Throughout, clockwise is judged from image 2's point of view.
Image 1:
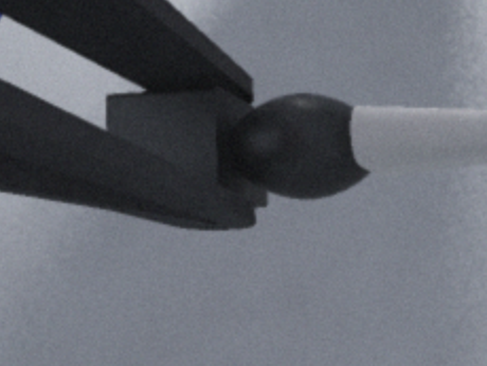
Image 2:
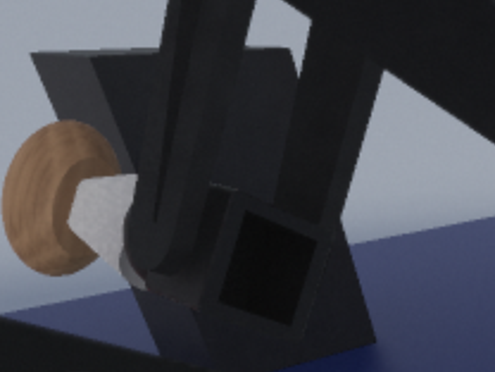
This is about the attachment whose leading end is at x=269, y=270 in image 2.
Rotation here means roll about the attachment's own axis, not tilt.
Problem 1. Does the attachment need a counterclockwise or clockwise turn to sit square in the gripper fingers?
counterclockwise
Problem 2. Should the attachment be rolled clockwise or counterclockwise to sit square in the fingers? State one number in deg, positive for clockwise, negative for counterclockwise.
-5
